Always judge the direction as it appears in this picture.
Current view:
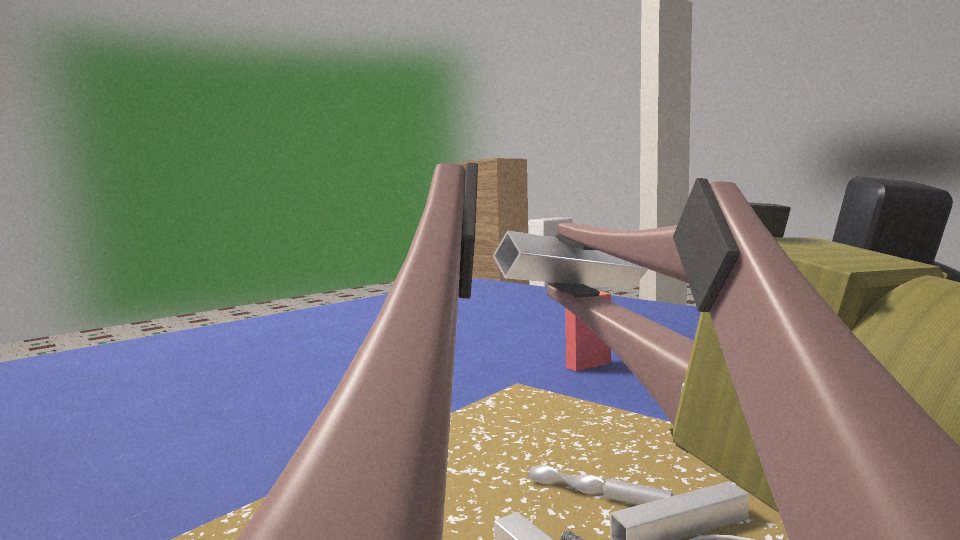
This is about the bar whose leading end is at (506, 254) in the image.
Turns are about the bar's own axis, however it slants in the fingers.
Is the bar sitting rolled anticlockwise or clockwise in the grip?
clockwise

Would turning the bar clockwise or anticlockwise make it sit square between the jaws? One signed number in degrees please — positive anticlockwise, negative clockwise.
+26.4

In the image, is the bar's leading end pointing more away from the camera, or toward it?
toward
